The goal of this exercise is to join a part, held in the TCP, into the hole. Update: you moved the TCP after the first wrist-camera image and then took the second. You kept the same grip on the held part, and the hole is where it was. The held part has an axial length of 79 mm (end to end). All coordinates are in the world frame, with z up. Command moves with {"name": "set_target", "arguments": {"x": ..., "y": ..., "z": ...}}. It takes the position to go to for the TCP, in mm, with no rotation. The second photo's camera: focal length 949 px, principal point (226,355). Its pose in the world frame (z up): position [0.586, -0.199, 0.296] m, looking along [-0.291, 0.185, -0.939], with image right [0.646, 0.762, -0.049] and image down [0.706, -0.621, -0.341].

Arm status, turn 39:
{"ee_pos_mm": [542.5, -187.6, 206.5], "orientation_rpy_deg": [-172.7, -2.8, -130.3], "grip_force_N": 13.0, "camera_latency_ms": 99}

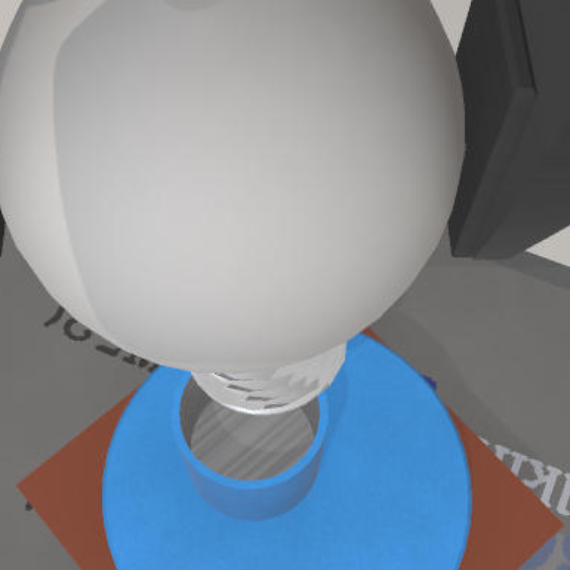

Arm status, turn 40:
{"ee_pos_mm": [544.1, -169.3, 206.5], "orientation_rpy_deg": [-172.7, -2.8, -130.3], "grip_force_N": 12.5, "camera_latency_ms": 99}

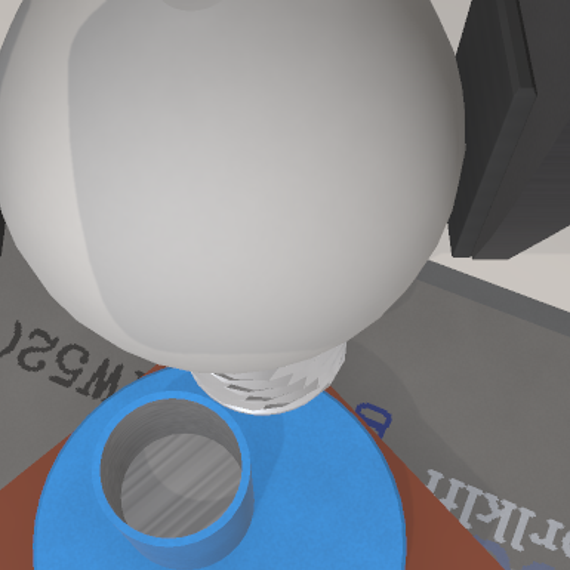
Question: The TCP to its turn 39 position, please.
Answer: {"name": "set_target", "arguments": {"x": 542.5, "y": -187.6, "z": 206.5}}

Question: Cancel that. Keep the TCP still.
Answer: {"name": "set_target", "arguments": {"x": 544.1, "y": -169.3, "z": 206.5}}
